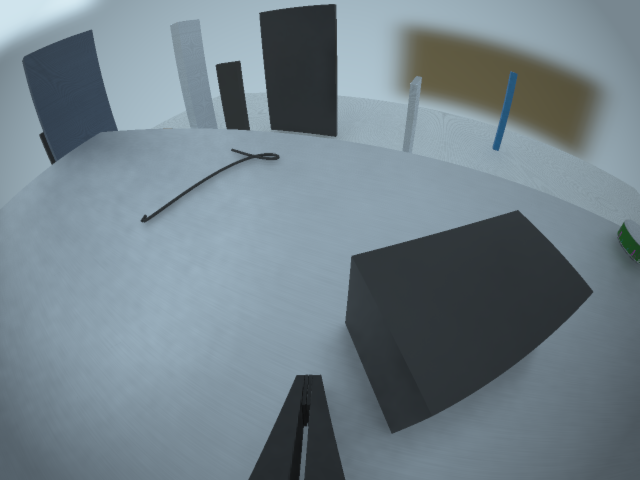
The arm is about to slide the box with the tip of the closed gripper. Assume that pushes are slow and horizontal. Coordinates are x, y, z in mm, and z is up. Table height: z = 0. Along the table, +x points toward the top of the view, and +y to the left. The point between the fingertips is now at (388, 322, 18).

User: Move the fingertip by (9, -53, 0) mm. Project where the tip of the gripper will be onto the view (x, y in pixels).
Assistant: (393, 367)

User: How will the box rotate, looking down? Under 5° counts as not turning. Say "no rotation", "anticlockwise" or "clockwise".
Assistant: no rotation

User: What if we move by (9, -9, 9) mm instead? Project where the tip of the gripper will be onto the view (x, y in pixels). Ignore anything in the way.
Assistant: (324, 366)

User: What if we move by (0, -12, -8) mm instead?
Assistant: (329, 387)

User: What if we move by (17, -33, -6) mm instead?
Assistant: (360, 362)

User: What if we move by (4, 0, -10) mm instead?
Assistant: (310, 383)

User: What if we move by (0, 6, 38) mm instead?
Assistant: (292, 364)
